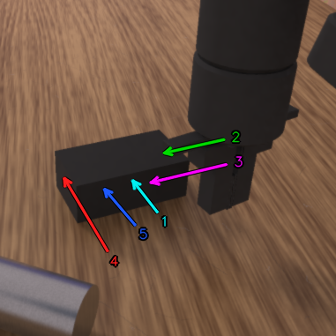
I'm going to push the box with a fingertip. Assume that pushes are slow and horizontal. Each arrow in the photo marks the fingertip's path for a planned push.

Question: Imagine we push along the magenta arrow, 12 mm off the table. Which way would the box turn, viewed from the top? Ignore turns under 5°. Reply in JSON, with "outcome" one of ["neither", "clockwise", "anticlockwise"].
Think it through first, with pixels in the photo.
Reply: The push goes from [226, 164] to [151, 182].
In the photo, it goes mostly left.
The center of mass is at [120, 173].
The push's line passes below the center of mass.
Pushing left, below the center of mass, turns it clockwise.
Answer: {"outcome": "clockwise"}
